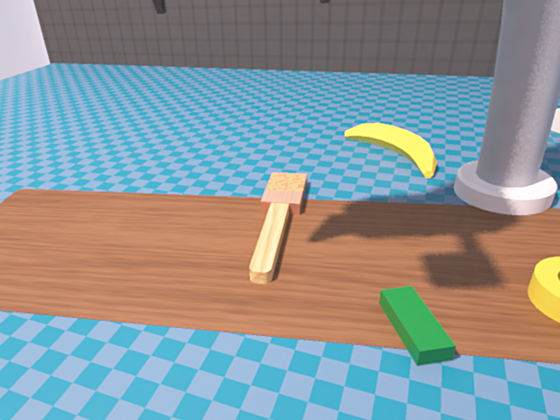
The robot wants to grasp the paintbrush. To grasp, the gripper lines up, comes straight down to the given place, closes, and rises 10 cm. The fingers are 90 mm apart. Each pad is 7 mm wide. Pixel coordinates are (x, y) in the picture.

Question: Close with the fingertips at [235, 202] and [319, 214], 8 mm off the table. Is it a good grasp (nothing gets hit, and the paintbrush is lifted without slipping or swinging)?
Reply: Yes
